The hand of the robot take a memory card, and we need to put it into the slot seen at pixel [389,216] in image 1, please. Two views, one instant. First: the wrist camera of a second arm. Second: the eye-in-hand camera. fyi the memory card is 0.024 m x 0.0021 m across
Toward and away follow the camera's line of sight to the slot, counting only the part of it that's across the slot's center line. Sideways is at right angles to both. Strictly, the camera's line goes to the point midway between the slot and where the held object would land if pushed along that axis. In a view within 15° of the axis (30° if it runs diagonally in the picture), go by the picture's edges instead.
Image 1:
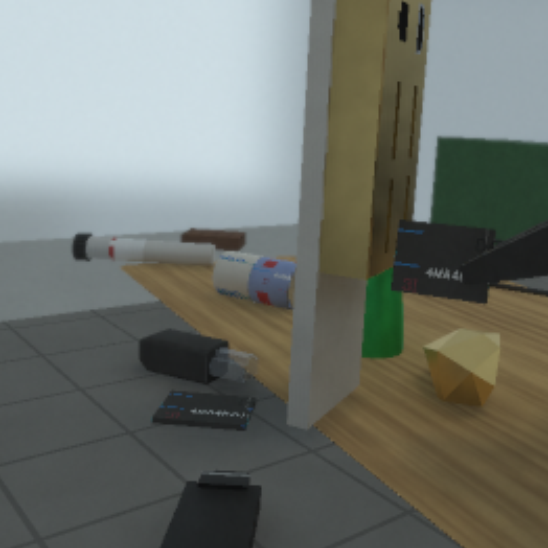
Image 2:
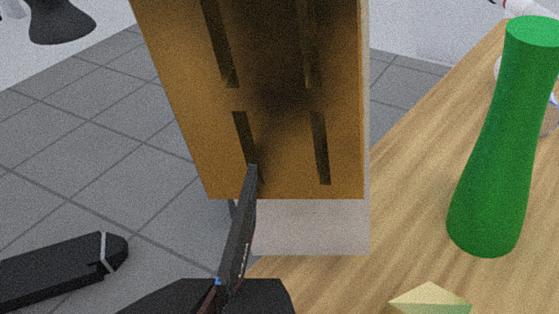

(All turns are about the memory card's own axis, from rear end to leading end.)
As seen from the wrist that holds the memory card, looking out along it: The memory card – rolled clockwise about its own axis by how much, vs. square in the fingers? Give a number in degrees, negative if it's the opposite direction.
11
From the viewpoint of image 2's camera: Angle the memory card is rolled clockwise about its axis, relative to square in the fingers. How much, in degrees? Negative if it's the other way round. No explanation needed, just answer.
11
